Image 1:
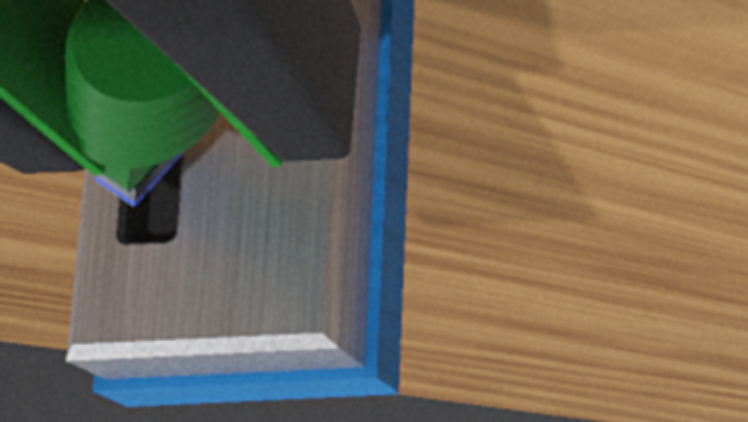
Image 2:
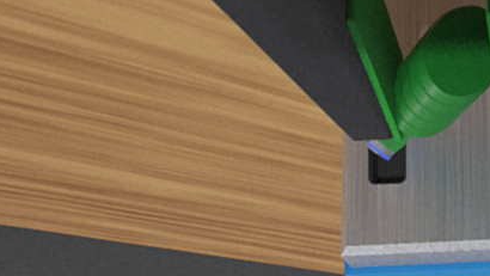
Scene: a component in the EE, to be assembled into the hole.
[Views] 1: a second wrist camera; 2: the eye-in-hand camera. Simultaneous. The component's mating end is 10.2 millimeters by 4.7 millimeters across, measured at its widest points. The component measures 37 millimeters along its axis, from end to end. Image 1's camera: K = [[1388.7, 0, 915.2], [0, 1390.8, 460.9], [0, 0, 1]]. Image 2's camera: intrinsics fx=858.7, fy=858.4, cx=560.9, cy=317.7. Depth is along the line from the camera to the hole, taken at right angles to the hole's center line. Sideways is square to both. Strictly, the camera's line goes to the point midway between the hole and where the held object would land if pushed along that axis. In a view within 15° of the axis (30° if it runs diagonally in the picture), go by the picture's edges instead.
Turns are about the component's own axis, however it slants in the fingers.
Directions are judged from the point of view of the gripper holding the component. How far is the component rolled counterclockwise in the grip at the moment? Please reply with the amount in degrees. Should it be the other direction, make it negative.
-31

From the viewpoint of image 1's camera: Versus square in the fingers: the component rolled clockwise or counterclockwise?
clockwise

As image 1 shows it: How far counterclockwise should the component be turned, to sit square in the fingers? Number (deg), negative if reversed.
+31
